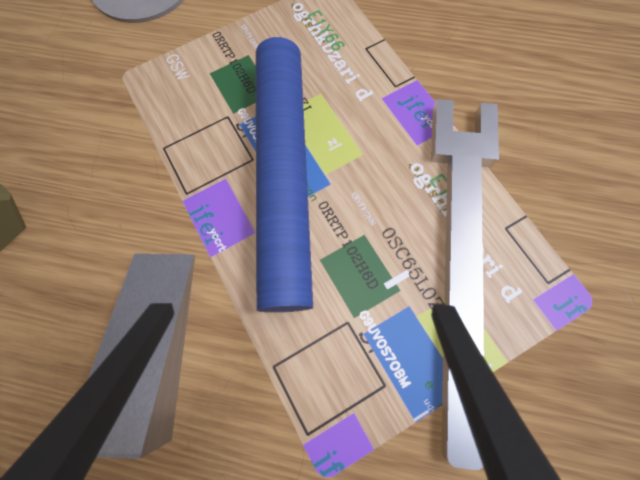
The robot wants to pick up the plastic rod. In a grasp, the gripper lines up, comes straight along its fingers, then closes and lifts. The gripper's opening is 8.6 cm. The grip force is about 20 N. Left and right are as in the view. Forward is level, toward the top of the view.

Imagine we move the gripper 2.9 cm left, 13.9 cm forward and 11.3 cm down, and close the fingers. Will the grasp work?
Yes.

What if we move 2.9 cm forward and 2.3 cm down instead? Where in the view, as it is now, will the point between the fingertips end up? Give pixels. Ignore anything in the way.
(306, 243)

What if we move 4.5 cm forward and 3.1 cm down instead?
(308, 214)

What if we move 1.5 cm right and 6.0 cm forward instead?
(341, 149)

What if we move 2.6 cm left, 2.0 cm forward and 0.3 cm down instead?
(230, 254)
